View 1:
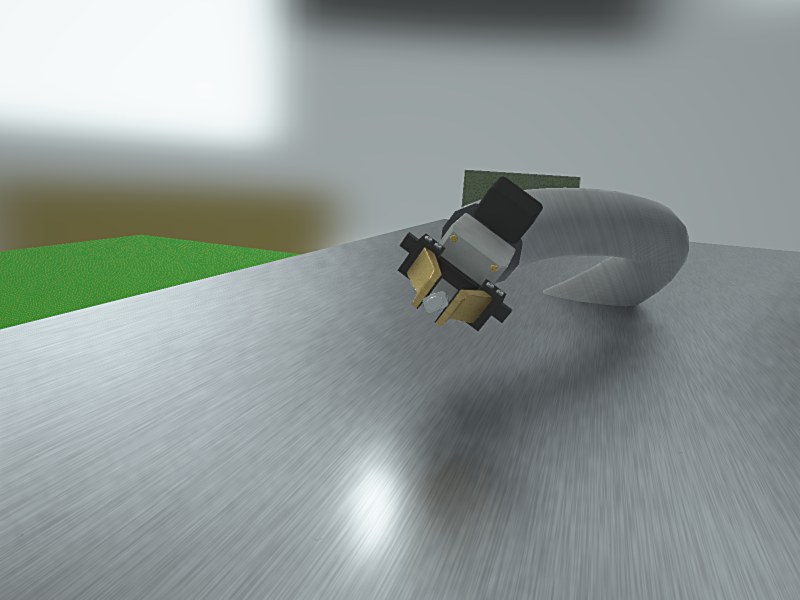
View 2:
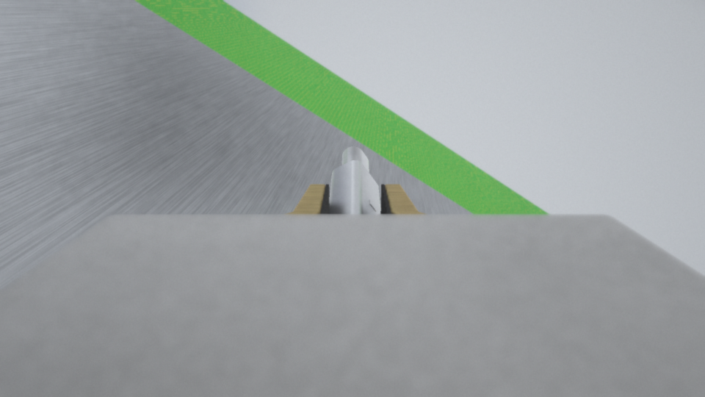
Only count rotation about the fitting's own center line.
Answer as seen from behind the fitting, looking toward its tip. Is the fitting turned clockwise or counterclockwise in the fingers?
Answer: Counterclockwise
